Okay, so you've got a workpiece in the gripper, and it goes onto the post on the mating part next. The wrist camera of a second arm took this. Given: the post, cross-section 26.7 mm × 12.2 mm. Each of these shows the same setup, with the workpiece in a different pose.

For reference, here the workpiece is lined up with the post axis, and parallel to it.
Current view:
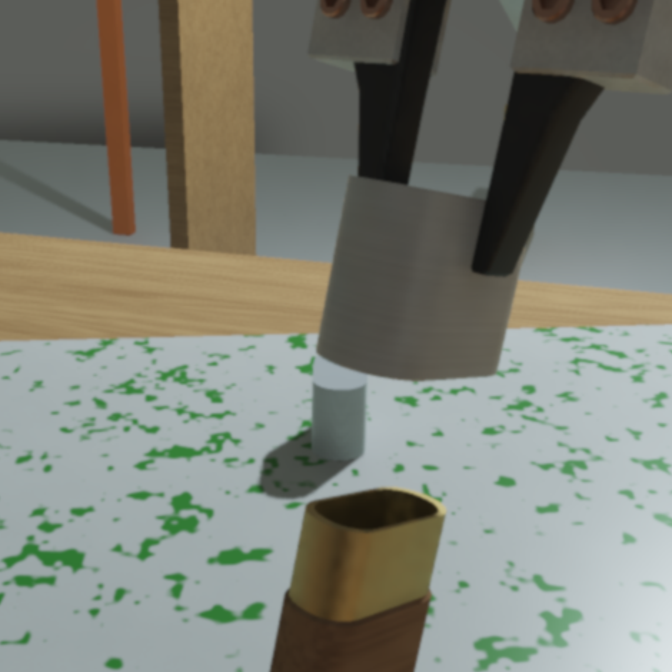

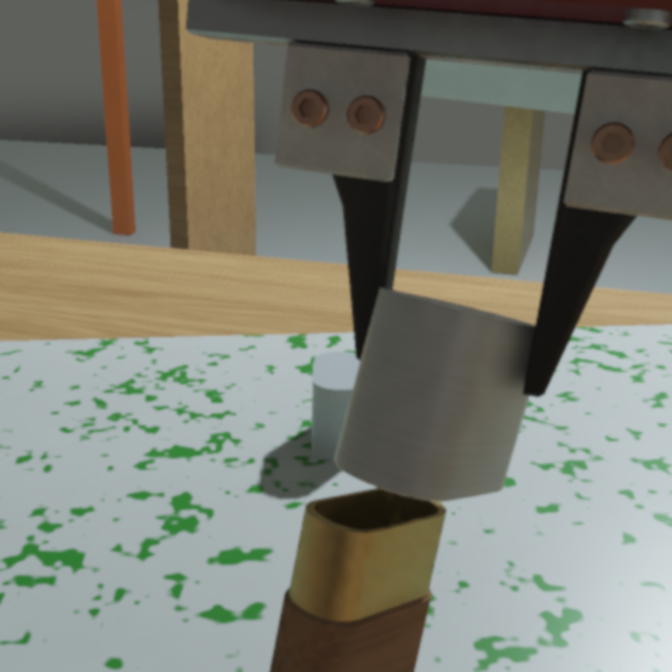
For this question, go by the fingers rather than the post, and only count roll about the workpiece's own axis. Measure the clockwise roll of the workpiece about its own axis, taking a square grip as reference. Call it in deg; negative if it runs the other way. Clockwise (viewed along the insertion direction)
19.4
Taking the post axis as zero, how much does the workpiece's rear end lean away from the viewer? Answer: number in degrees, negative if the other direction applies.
4.8
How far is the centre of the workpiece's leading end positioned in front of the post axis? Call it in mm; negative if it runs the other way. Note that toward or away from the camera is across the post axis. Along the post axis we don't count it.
3

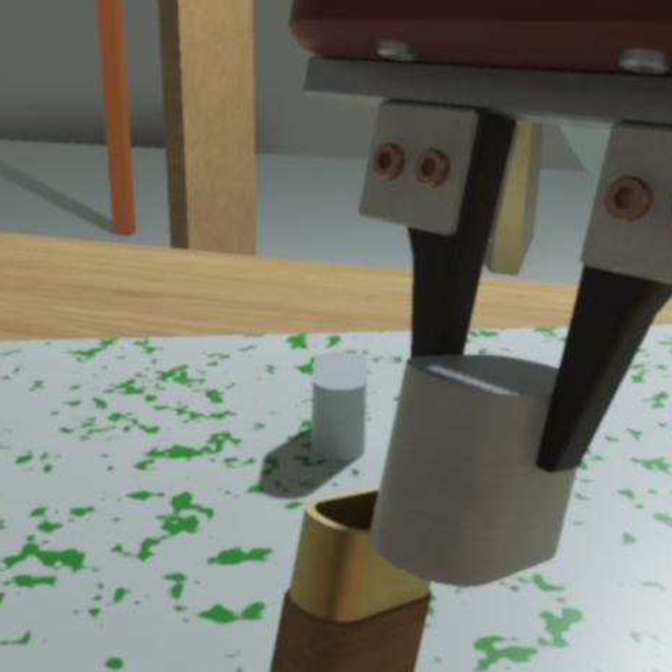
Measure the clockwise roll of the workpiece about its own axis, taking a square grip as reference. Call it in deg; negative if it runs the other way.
-3.0
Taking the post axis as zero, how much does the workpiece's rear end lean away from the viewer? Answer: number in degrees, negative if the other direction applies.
0.0
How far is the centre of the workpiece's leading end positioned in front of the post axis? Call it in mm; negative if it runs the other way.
9

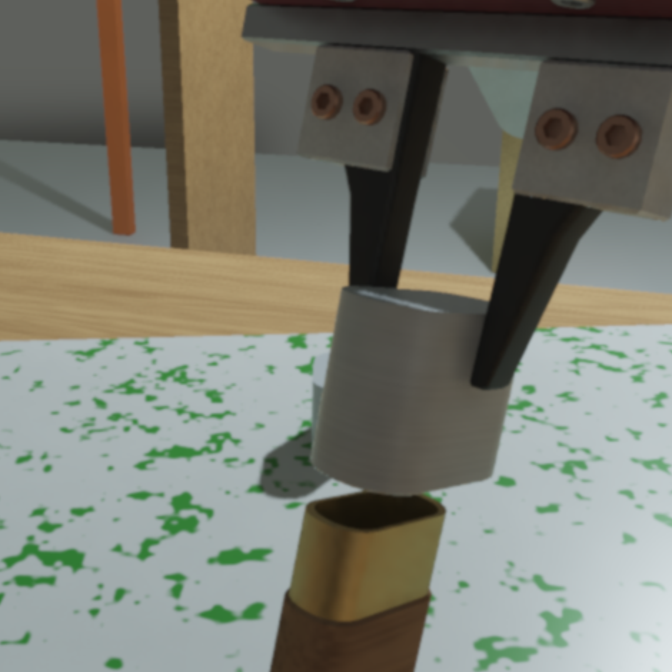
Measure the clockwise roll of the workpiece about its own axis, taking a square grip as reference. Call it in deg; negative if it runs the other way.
4.9
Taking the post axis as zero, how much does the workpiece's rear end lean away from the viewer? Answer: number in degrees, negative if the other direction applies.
0.4
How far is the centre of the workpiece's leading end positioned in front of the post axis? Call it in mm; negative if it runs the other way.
2

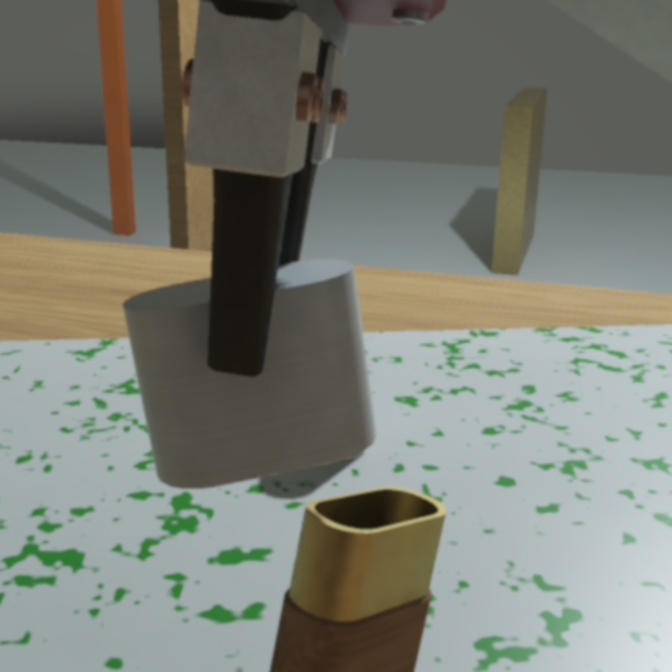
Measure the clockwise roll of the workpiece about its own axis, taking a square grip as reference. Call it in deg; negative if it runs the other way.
-16.9
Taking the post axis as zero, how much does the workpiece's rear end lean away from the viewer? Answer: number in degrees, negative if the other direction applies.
-6.4
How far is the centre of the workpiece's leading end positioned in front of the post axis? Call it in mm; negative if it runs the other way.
7

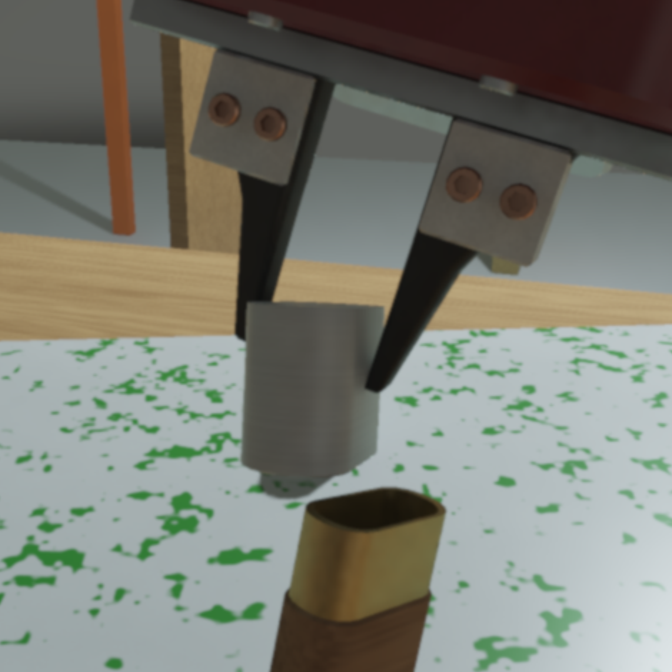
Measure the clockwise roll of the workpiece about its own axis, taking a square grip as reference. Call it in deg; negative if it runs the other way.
1.0
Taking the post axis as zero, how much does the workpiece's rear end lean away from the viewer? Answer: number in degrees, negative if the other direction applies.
5.9
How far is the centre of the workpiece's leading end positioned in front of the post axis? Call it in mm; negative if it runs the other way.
-11

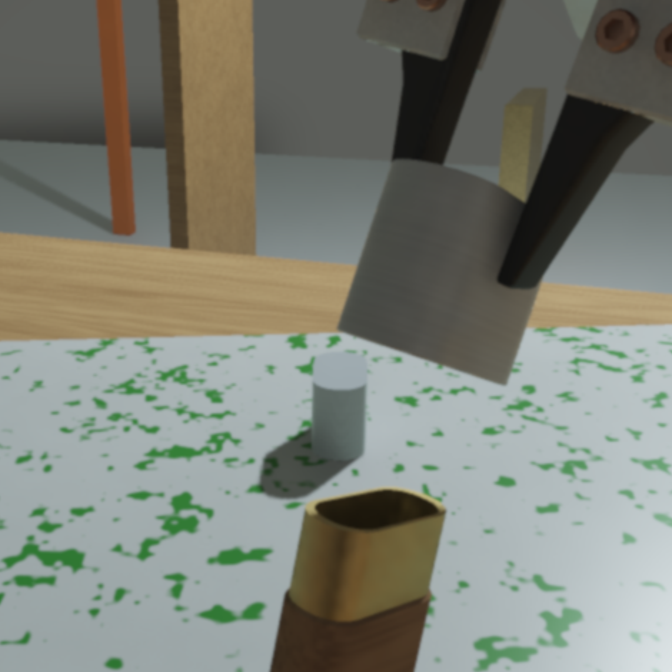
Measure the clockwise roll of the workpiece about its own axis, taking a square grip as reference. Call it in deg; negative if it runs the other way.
1.9
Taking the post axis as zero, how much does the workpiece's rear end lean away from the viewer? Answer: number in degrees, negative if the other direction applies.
9.9
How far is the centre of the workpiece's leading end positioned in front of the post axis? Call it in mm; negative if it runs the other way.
-1

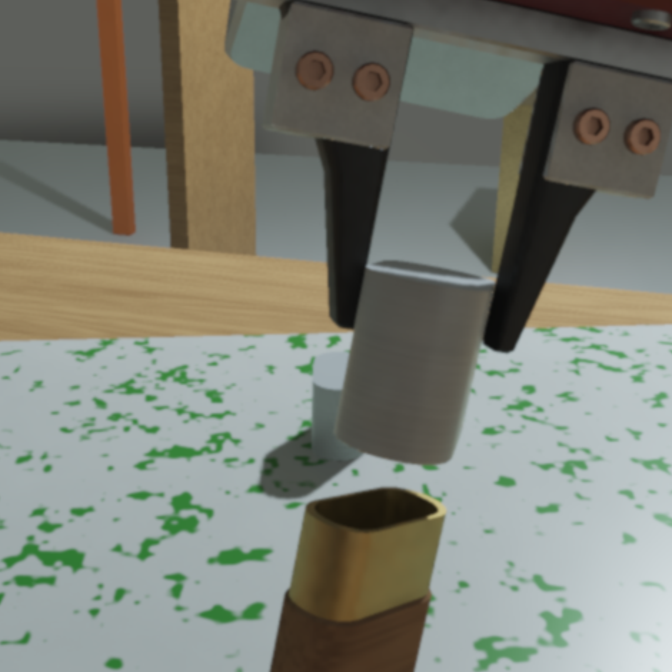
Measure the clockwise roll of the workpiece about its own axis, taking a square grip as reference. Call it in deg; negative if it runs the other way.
24.4
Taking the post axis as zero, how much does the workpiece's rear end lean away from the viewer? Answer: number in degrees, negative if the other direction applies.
0.0
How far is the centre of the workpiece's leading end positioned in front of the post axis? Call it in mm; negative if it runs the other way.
-6
